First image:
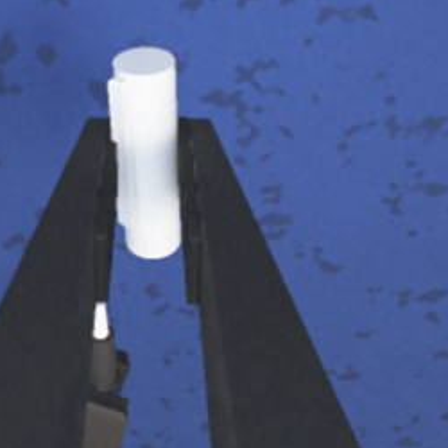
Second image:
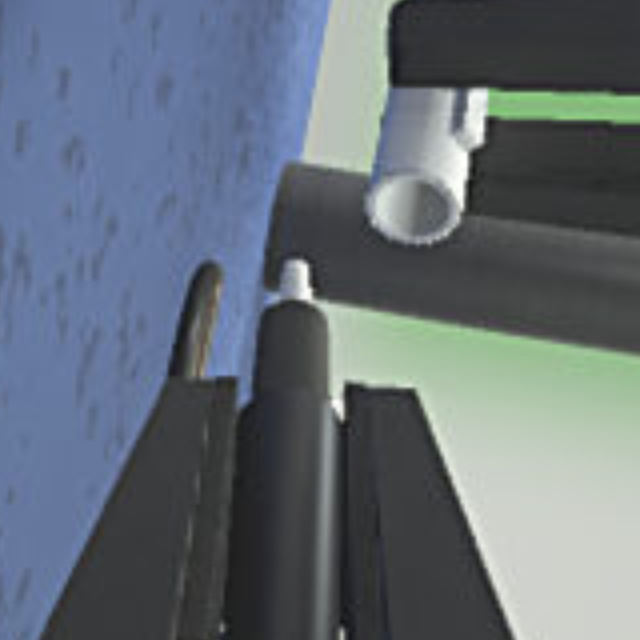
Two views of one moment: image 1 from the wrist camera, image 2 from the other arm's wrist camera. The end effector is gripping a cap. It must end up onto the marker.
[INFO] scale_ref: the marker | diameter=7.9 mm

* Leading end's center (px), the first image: (152, 240)
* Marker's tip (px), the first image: (99, 303)
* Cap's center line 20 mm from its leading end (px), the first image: (149, 162)
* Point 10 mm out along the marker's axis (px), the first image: (99, 268)
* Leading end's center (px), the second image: (412, 208)
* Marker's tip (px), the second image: (295, 268)
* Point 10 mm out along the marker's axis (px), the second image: (297, 209)
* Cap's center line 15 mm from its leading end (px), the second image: (425, 134)
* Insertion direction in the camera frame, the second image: [-0.06, 0.64, -0.77]
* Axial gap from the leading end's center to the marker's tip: 27.4 mm
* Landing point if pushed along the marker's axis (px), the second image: (420, 363)
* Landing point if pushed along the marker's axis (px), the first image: (152, 345)
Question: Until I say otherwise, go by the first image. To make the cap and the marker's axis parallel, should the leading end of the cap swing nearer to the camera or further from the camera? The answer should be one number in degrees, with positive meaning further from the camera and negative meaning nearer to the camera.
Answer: -7.7
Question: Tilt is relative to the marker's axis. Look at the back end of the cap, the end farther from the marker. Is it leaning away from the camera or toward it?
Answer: Toward it
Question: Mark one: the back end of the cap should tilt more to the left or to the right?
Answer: right
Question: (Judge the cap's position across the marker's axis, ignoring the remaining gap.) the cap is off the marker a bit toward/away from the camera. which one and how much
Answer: toward, 14.4 mm
